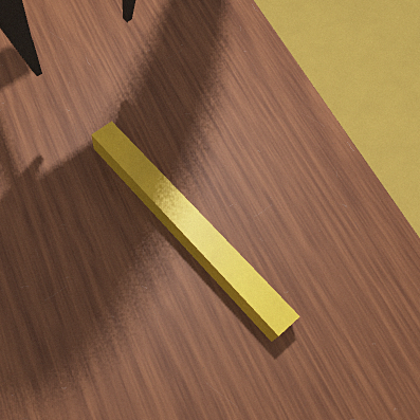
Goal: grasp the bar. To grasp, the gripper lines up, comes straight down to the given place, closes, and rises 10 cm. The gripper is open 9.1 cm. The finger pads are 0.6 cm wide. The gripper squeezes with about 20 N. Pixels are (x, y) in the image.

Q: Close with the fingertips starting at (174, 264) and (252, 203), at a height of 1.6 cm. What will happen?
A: It's held firmly, and lifts cleanly.
